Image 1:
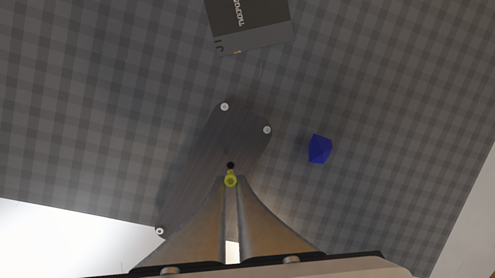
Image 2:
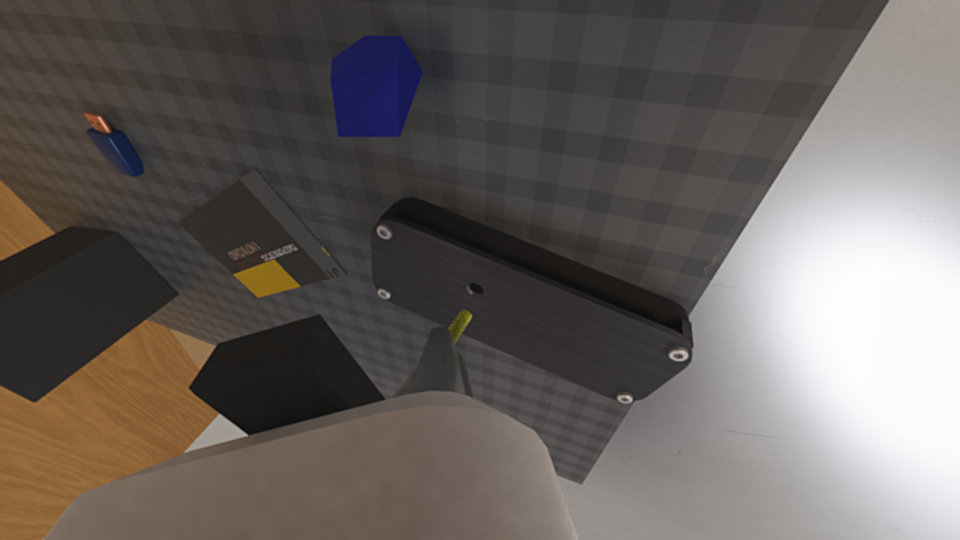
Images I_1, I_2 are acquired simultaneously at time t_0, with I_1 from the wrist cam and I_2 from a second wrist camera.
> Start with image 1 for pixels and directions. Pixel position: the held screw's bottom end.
[230, 172]
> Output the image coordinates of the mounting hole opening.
[230, 165]
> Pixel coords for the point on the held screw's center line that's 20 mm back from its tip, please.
[230, 180]
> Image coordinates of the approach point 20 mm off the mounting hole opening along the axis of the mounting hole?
[231, 176]
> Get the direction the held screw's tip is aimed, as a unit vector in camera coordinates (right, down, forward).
[-0.09, -0.03, 1.00]
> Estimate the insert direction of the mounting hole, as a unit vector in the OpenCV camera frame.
[-0.10, -0.16, 0.98]
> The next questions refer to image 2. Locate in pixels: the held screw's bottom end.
[466, 314]
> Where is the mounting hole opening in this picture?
[475, 289]
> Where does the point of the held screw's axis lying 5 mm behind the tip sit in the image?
[458, 326]
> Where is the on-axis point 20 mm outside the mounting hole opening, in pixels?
[450, 337]
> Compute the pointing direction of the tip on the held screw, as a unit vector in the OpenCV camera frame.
[0.45, -0.65, 0.61]
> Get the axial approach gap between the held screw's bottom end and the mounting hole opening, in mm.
10.5 mm
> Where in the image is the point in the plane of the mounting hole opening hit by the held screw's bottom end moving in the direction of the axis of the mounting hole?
[478, 290]
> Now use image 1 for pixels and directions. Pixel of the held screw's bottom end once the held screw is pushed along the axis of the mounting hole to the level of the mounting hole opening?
[230, 167]
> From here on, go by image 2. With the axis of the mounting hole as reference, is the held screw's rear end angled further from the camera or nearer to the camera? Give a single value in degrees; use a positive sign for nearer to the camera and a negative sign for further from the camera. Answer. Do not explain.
-5
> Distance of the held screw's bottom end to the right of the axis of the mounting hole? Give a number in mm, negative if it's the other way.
1.0
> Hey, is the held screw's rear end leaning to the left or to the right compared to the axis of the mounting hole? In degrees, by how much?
Left, 6°
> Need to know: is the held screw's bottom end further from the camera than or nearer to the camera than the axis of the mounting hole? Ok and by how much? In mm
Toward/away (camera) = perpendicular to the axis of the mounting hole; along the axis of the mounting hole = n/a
Nearer, 0.5 mm
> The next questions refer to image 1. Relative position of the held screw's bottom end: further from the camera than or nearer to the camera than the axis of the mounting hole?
Further
